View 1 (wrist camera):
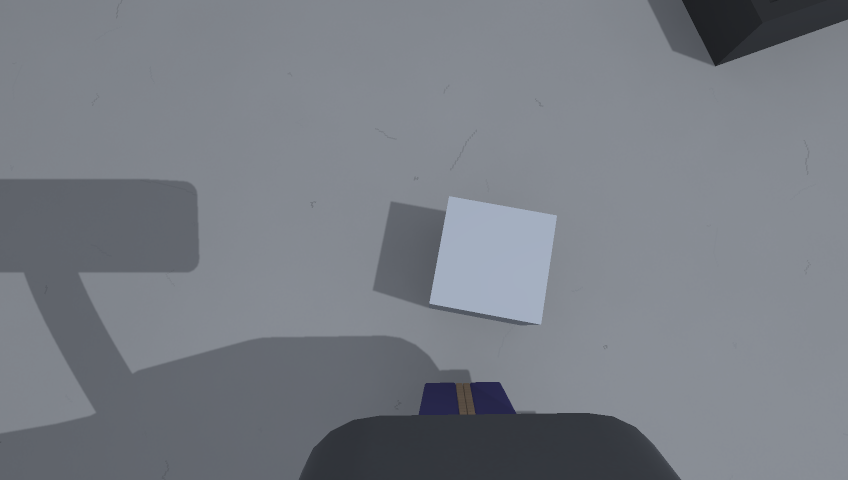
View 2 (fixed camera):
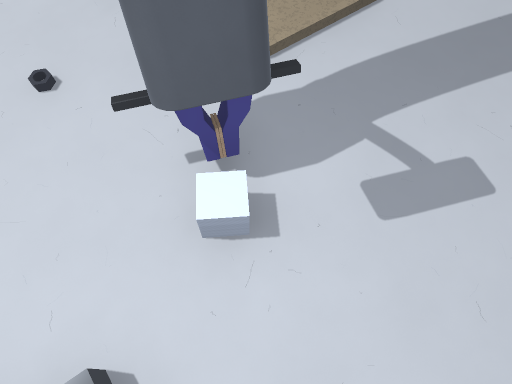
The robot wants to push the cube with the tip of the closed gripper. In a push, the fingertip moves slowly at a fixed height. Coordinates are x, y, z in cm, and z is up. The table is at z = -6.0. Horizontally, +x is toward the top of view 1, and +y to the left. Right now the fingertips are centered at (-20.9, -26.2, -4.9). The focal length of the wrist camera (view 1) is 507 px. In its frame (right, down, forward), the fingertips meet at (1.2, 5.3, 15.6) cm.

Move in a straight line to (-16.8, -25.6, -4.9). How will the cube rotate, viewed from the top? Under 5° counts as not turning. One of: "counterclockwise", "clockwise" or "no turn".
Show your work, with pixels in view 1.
The push goes from (462, 412) to (444, 280).
In view 1, it goes mostly up.
The center of mass is at (487, 265).
The push's line passes left of the center of mass.
Pushing up, left of the center of mass, turns it clockwise.
Answer: clockwise

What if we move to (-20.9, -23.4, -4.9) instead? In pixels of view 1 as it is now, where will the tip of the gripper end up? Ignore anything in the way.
(372, 412)

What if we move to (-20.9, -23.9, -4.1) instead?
(387, 416)
